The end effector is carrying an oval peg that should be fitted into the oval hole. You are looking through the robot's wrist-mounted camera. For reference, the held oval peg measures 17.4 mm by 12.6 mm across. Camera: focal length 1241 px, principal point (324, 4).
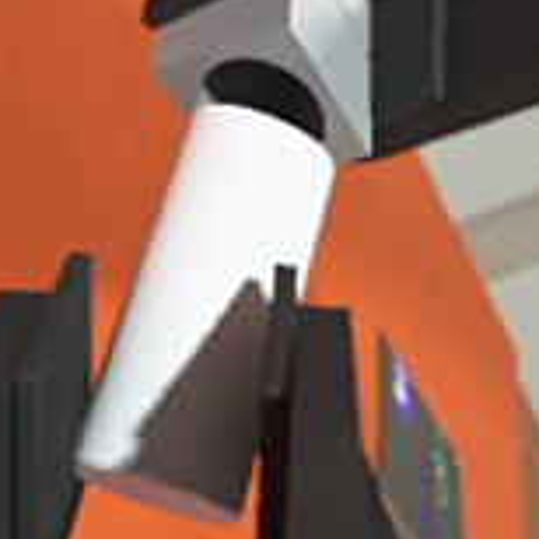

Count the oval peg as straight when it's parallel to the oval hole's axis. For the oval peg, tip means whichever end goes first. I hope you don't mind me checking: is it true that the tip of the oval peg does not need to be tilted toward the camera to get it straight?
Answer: Yes
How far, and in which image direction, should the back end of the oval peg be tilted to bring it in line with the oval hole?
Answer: 11° to the right
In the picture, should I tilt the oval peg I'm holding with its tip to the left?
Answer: Yes
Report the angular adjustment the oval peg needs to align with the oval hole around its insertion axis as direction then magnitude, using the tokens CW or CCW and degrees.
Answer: CW 33
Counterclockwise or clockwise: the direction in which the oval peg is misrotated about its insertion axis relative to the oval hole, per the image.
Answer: counterclockwise
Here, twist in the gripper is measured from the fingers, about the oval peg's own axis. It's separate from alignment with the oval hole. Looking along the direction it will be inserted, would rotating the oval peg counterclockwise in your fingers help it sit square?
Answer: Yes
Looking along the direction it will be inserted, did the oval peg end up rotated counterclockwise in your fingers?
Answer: No
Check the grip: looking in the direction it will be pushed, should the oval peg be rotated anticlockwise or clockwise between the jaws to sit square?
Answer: It should be rotated anticlockwise between the jaws.
